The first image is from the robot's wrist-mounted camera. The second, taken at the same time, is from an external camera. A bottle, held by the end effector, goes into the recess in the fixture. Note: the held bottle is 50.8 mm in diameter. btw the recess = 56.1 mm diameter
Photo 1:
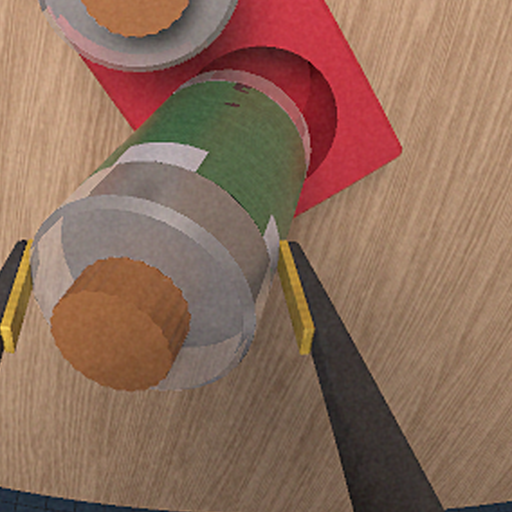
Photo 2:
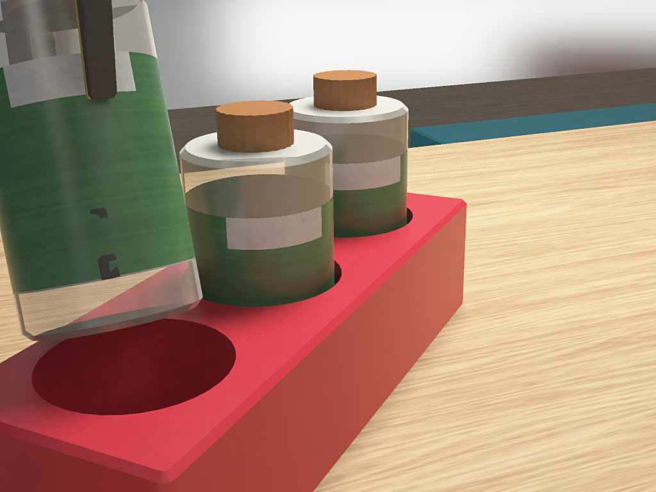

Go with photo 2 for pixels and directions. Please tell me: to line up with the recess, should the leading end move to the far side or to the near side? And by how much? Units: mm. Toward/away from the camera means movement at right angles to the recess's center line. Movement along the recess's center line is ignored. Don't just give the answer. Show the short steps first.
Photo 2: leading end at (115, 321), recess at (136, 361)
Photo 1: leading end at (233, 143), recess at (257, 126)
Let g be the gap along the axis, d the offset away from photo 2's camera, and s the offset to the right in photo 2
s ≈ -4.3 mm
In photo 2 it looks 12.1 mm out along the axis: 0.89 g + 0.46 d = 12.1
In photo 1 it looks -9.2 mm across the axis (right is positive): -0.79 d + 0.61 s = -9.2
Solving: g = 9.3 mm, d = 8.3 mm
Answer: 8.3 mm to the near side
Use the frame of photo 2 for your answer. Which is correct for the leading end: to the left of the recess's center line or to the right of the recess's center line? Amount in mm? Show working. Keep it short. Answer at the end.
Leading end at (115, 321), recess at (136, 361)
Gap along the axis ≈ 9.4 mm
Pushed straight in, it lands at (119, 350)
Its miss has a component of 15.7 px left
Scale that way ≈ 3.62 px/mm
Offset = 15.7 / 3.62 = 4.3 mm
Answer: 4.3 mm left
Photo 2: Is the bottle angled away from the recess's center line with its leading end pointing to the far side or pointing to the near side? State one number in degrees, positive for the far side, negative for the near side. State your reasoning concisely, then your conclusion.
If it were straight, the bottle would be seen about 65° from end-on
It's seen about 84° from end-on
Its rear end leans 84 - 65 = 19° to the far side, so its leading end points to the near side
Answer: -19
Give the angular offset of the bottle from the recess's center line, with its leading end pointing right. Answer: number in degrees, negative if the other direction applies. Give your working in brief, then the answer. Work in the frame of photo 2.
Leading end at (115, 321)
50 mm back along its center line: (81, 147)
If it were straight, that would be at (96, 149)
The difference has a component of 15.1 px left
At about 3.79 px/mm, that's 15.1 / 3.79 = 4.0 mm
Its rear end leans asin(4.0 / 50) = 5° that way, so its leading end points right
Answer: 5
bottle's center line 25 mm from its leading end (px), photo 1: (213, 176)
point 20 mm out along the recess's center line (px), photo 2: (129, 296)
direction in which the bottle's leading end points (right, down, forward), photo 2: [0.18, 0.98, 0.05]
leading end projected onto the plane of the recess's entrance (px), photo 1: (230, 131)
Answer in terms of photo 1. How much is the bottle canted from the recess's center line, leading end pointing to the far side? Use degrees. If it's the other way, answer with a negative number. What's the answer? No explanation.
7
